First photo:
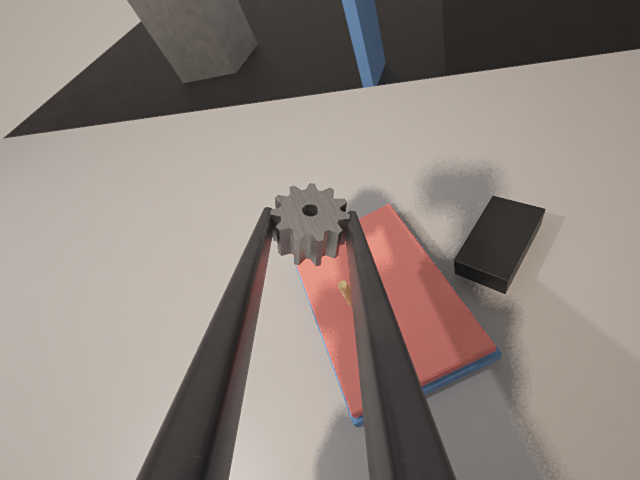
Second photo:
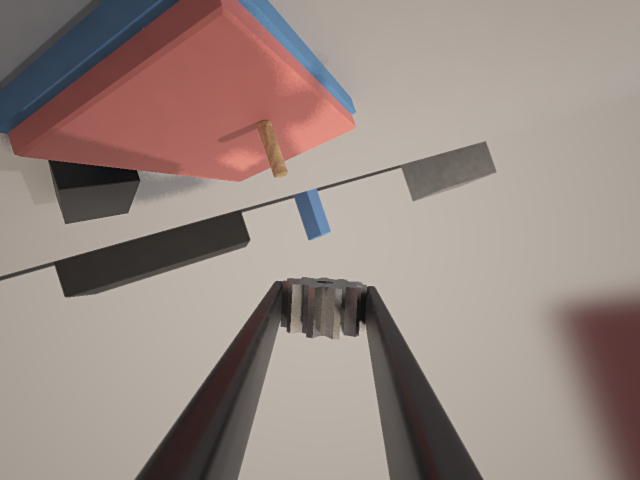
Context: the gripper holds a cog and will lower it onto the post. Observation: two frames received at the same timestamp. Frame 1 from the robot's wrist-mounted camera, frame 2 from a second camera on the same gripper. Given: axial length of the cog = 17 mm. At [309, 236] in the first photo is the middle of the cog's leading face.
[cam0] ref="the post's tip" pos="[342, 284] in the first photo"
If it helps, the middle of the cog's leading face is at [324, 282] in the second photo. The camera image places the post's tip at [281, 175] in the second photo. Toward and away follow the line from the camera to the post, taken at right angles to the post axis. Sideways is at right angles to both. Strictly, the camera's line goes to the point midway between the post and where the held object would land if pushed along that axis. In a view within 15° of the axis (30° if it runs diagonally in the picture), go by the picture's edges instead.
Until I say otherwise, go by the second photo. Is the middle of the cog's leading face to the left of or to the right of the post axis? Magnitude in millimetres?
Right, 3 mm

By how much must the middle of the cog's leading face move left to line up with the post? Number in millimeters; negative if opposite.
3

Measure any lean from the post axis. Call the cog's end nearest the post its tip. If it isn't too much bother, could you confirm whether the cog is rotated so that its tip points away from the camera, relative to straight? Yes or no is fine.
No

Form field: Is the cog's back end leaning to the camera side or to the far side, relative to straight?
The back end leans 1.9° to the far side.

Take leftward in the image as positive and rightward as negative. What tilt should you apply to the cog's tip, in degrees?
21.6°

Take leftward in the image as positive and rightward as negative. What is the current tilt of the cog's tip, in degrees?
-21.6°

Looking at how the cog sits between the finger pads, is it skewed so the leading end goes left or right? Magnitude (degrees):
0.0 deg
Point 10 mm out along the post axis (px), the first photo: [337, 275]
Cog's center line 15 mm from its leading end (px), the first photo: [310, 213]
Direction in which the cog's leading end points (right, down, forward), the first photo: [-0.05, 0.62, 0.79]
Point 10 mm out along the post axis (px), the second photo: [289, 200]
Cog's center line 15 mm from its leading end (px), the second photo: [322, 321]
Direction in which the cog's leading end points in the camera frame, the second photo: [0.05, -1.00, 0.00]
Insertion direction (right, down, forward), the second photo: [-0.32, -0.95, 0.02]
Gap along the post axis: 44 mm
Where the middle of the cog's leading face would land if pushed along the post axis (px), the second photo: [288, 174]
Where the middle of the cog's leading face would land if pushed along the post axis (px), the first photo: [337, 283]

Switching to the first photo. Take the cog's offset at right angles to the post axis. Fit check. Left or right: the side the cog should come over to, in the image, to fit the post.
Right

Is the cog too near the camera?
No
